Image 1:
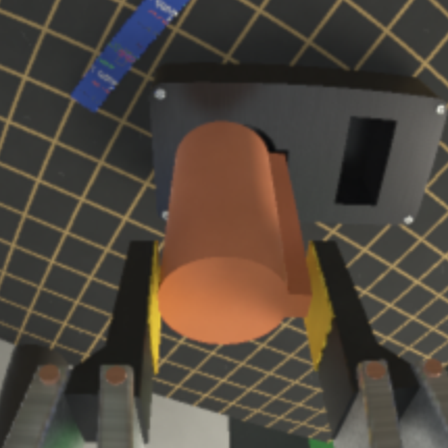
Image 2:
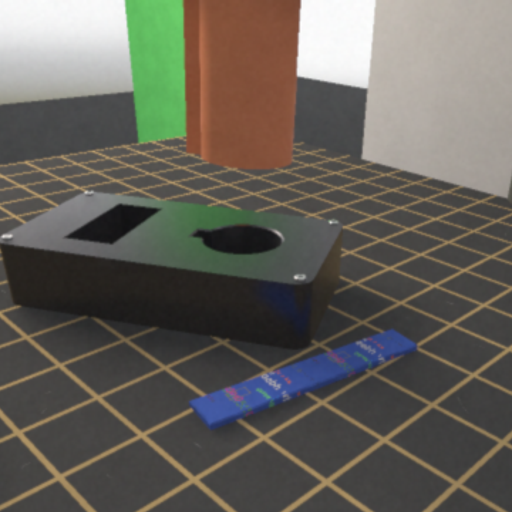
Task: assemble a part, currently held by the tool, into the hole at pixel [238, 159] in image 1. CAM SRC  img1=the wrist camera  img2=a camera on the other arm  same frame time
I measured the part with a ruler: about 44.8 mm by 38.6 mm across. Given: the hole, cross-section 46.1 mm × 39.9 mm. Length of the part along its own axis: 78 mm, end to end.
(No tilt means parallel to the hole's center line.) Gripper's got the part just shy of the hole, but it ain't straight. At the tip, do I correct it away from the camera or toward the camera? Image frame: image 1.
Away

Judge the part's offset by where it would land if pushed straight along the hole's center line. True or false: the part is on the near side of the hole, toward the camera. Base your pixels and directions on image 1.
True

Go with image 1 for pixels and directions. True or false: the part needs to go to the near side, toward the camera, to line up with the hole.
False

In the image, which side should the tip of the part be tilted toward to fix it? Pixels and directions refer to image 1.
Left

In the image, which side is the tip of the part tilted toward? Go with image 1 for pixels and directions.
Right

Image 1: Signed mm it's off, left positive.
7.9 mm

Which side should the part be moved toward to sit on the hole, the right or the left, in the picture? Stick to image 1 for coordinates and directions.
right
